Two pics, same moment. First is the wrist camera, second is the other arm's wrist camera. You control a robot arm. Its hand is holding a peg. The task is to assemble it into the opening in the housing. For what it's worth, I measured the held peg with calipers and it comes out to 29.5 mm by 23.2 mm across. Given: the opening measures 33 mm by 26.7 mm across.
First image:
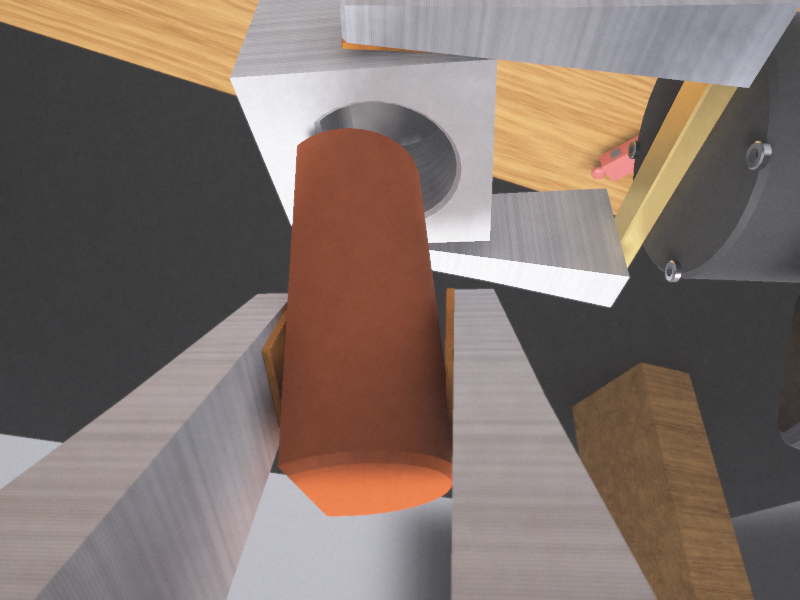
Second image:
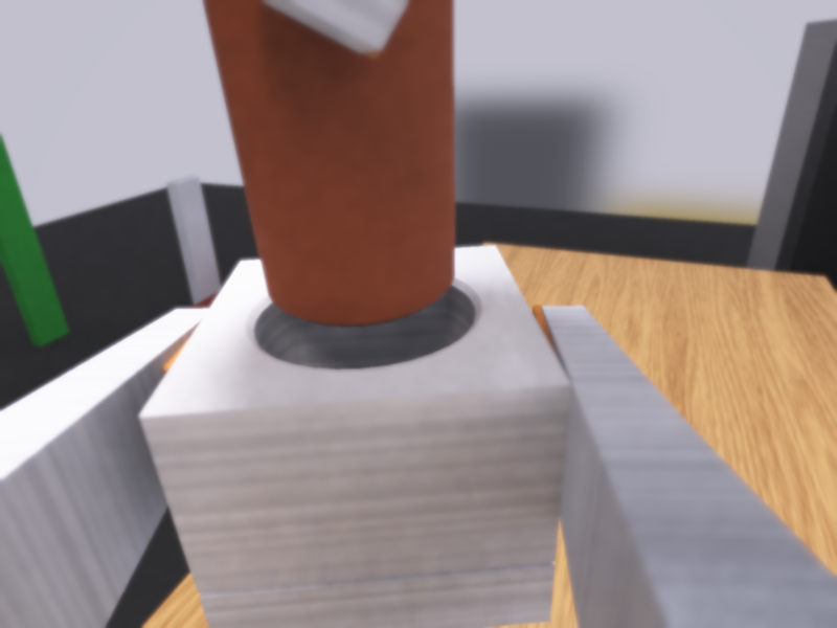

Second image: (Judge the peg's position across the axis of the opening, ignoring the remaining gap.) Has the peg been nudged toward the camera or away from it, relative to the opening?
Away from it

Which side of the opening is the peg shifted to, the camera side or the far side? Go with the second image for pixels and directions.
The far side, 6.2 mm.

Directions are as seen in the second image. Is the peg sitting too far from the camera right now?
Yes

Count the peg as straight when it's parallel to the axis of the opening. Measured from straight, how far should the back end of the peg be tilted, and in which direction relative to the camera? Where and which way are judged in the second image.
7°, away from the camera
